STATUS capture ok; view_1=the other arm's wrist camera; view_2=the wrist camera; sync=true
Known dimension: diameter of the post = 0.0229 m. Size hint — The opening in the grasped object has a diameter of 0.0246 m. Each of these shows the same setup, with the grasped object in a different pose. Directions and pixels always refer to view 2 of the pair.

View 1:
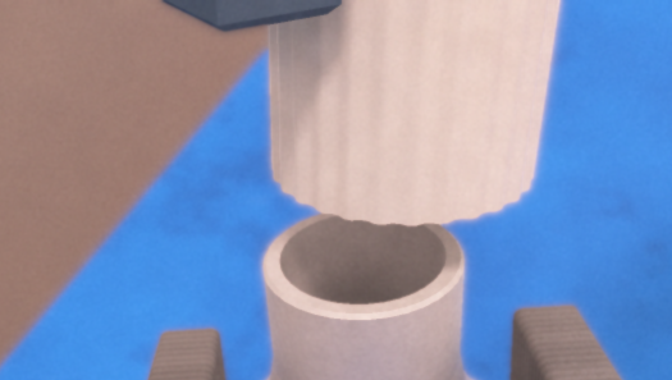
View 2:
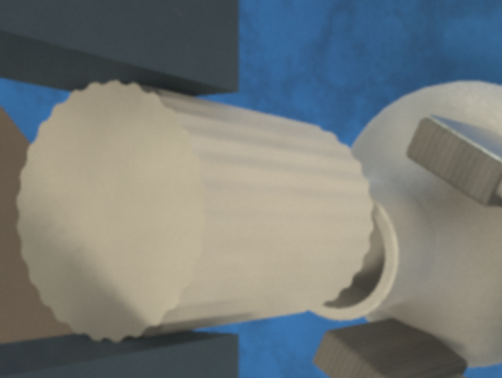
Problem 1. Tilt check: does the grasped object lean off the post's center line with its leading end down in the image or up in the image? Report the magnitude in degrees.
5° down
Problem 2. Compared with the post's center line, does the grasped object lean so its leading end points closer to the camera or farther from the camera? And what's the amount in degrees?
1° closer
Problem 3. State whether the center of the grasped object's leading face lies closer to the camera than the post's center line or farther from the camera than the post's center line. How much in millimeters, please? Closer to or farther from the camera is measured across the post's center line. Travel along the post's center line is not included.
0 mm
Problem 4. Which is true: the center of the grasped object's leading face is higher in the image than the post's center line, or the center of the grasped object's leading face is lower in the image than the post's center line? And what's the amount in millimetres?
6 mm higher
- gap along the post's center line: 9 mm

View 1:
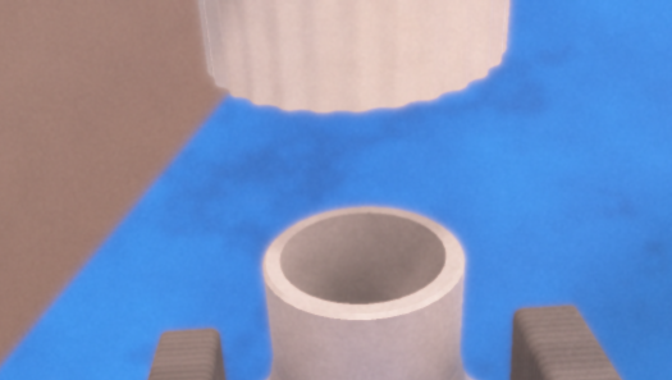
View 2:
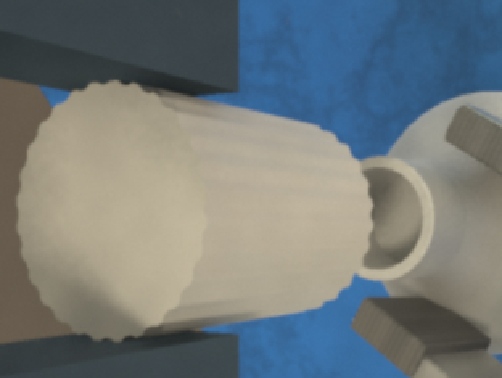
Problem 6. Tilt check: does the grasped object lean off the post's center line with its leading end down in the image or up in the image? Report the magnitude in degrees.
0°
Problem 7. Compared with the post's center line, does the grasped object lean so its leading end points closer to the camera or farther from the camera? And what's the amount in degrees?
0°
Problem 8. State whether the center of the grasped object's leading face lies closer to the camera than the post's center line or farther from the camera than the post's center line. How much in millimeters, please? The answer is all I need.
0 mm
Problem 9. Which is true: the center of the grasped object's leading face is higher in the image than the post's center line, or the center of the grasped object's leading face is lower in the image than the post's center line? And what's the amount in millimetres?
0 mm
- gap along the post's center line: 24 mm

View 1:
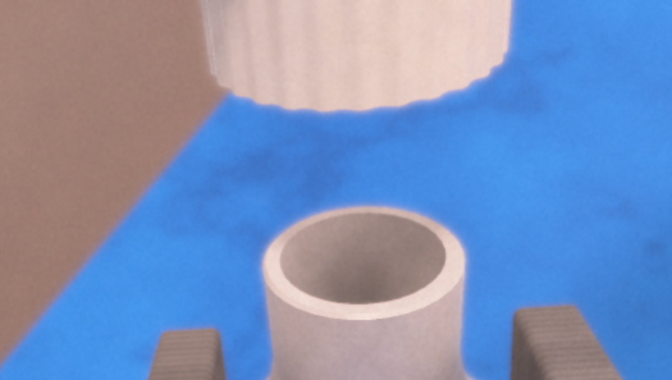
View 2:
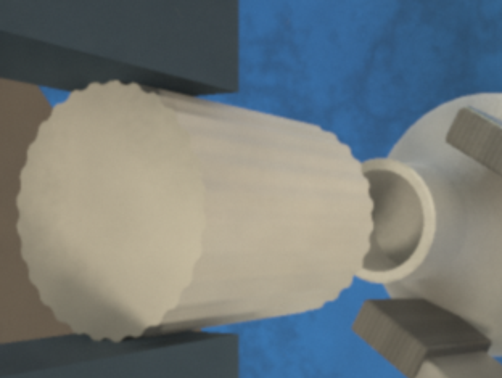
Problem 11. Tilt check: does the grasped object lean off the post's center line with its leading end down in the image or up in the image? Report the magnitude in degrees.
0°
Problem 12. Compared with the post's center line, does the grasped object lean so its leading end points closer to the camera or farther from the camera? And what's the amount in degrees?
0°
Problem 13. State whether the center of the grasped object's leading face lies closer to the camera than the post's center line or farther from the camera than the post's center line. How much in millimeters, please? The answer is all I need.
0 mm
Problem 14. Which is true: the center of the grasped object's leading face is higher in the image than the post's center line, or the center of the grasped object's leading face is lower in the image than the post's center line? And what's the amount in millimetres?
0 mm
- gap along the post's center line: 24 mm

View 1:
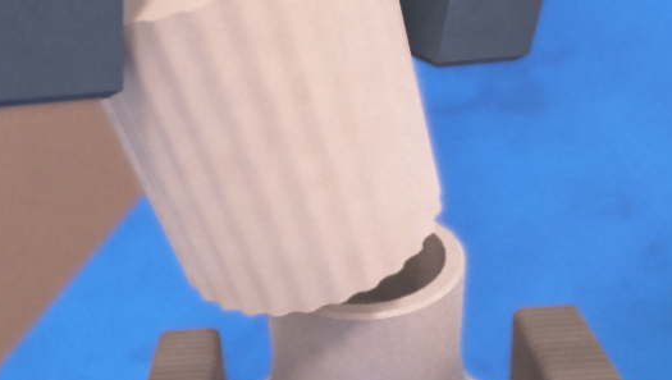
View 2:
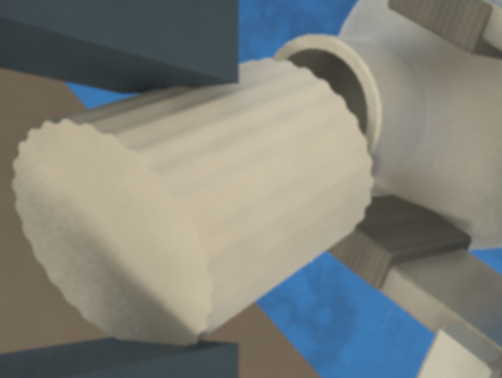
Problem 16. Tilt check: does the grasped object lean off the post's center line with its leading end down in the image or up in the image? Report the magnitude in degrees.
13° up
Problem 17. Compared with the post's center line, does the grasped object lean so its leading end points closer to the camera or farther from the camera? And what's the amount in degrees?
2° closer
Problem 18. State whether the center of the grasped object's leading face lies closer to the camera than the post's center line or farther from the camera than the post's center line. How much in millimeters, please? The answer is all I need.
1 mm farther
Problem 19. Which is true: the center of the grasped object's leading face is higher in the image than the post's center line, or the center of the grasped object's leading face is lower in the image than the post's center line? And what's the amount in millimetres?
6 mm lower
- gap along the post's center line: 6 mm

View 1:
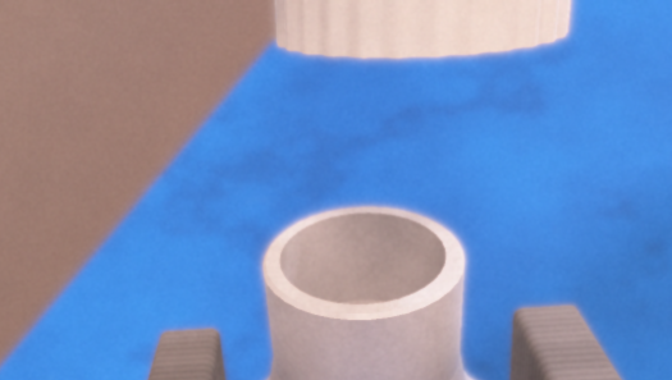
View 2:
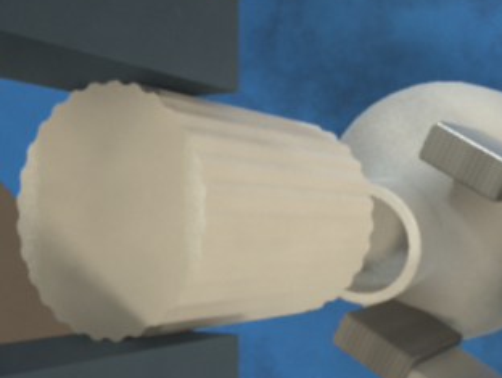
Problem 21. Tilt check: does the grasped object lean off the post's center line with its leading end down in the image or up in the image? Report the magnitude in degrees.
10° down
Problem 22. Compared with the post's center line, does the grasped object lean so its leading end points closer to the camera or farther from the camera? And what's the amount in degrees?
7° closer
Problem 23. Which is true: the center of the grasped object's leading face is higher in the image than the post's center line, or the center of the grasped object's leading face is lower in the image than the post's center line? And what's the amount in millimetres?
7 mm higher
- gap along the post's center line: 23 mm

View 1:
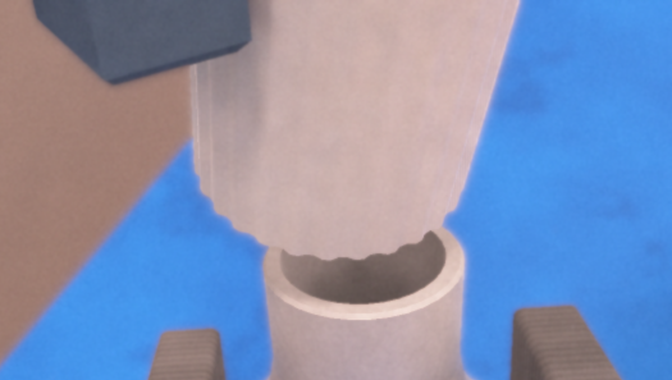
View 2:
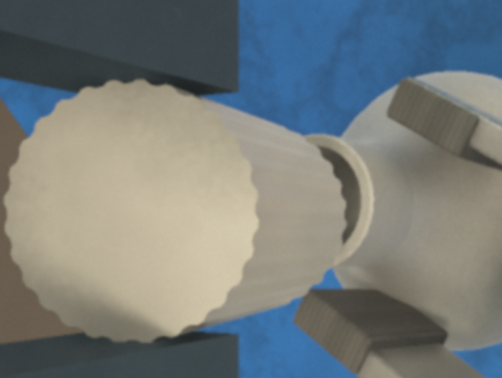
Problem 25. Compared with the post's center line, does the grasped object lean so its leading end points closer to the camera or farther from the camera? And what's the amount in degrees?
17° farther
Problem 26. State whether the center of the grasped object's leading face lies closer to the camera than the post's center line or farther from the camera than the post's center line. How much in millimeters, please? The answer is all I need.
1 mm farther
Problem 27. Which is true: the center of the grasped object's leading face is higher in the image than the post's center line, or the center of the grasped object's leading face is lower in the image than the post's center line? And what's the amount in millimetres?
3 mm lower
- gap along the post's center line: 13 mm
